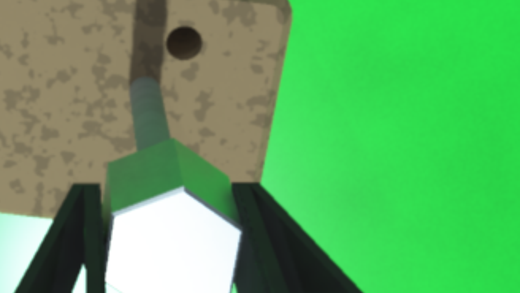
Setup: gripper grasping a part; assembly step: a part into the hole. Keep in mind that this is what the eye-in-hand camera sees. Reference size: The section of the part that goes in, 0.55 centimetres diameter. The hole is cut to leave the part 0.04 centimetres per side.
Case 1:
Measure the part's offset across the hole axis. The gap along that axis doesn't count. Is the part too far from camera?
Yes
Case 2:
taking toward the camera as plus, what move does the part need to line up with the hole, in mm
+7.2 mm
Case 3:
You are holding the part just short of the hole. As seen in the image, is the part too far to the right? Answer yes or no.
No
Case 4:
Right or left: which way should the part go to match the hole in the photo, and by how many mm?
Right, 7.9 mm
